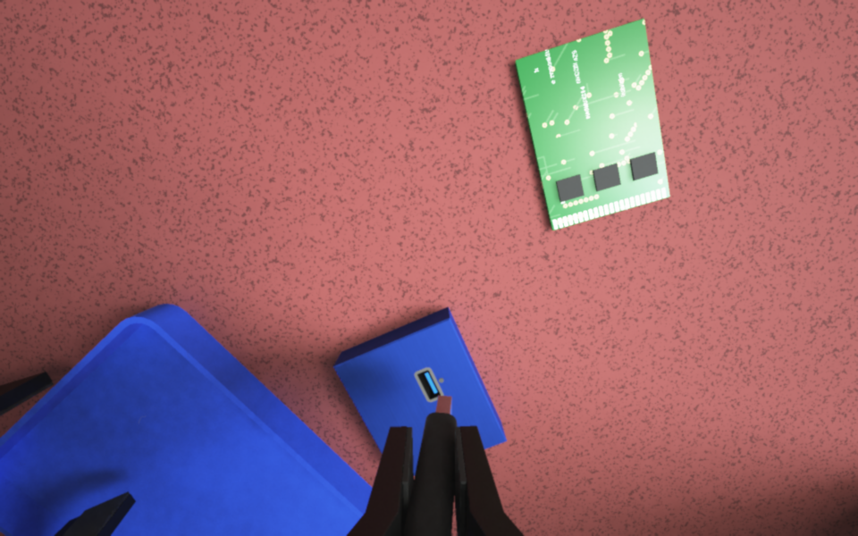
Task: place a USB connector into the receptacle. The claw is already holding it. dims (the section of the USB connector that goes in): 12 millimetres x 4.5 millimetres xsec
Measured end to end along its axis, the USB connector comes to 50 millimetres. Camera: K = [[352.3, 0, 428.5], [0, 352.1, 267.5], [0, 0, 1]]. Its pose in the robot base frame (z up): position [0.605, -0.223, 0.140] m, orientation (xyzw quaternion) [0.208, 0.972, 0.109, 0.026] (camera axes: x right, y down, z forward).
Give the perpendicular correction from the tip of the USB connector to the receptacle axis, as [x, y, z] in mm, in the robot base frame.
[7.3, 3.4, 0.0]
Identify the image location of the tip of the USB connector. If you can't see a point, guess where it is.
(445, 411)
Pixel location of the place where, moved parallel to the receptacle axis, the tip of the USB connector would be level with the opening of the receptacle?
(442, 371)
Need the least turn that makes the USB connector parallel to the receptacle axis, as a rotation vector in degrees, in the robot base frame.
[0, -8, 0]
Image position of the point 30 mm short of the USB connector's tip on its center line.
(434, 493)
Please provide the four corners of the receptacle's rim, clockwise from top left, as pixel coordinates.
(416, 374), (428, 369), (441, 395), (429, 399)
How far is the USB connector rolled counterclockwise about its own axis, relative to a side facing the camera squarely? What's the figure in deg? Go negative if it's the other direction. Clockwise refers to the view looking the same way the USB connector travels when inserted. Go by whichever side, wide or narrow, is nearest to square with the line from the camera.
6
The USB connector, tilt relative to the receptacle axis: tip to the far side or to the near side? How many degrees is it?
Near side, 3°
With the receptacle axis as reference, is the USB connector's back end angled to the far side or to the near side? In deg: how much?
Far side, 3°
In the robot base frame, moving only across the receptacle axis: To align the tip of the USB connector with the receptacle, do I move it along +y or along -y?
+y
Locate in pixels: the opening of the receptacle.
(429, 384)
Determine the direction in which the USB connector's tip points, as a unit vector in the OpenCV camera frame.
[0.13, -0.28, 0.95]
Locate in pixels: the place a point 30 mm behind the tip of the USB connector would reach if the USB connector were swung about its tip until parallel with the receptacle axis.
(449, 488)
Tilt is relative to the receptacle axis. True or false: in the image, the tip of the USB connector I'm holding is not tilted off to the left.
True
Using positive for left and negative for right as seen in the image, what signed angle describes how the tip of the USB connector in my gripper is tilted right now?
-7°
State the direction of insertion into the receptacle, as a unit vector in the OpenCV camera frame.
[0.01, -0.22, 0.97]
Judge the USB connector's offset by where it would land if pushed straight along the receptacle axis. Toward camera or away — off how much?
5.9 mm toward the camera.
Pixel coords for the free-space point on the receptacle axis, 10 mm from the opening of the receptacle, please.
(428, 399)
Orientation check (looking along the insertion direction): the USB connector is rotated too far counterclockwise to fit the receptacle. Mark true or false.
False
